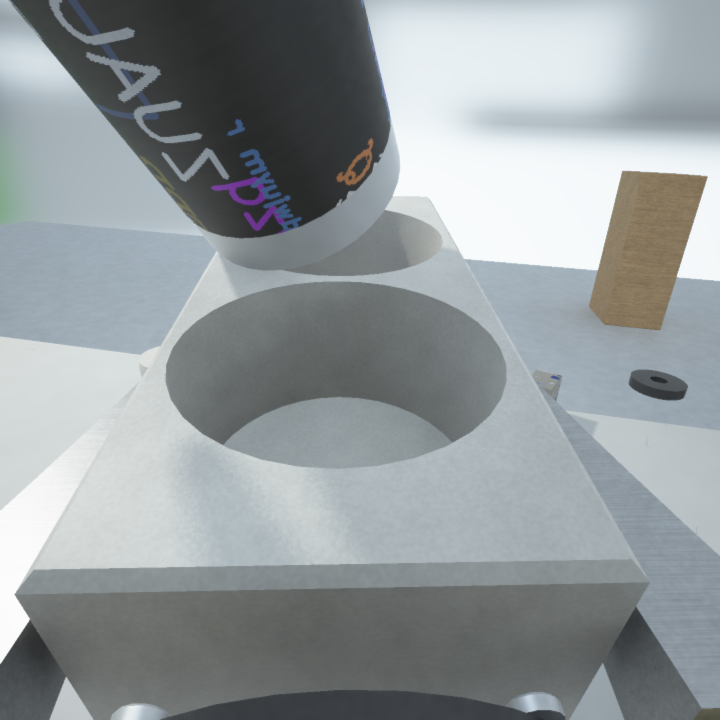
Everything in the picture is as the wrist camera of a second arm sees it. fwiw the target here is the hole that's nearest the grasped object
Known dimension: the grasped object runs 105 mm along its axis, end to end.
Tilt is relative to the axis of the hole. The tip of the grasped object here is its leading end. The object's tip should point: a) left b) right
a

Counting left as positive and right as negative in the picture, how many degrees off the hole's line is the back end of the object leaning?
18°

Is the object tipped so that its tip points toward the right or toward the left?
Its tip points toward the right.

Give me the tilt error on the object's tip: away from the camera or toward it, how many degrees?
Away from the camera, 30°

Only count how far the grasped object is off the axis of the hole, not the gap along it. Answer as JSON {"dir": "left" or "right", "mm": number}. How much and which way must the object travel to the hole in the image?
{"dir": "right", "mm": 12.2}

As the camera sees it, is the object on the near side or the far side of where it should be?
the near side

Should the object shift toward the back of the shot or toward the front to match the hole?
Toward the back
